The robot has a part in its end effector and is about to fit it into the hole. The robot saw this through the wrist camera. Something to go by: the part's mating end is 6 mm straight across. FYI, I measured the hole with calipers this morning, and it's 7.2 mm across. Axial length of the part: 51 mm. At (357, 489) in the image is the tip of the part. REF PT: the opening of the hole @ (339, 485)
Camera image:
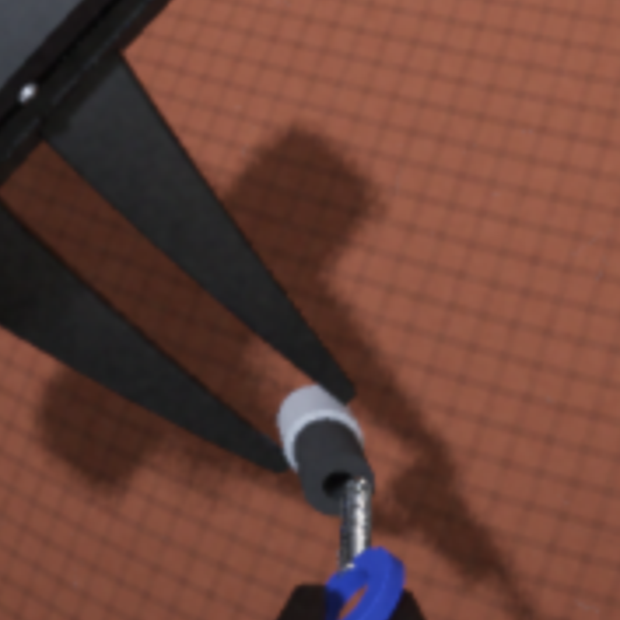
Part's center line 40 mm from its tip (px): (352, 603)
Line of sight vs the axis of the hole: 23.9°
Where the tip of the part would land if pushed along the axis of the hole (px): (352, 477)
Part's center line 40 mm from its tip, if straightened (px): (393, 574)

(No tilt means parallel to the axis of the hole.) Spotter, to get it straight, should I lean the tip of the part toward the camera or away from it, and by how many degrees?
Away from the camera, 5.2°

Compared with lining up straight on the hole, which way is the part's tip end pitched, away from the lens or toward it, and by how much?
Toward the lens, 5.2°

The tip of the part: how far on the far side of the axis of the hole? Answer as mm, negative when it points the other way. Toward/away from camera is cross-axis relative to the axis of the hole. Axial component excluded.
-0.7

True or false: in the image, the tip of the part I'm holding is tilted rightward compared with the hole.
True

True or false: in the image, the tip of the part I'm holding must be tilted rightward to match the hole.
False
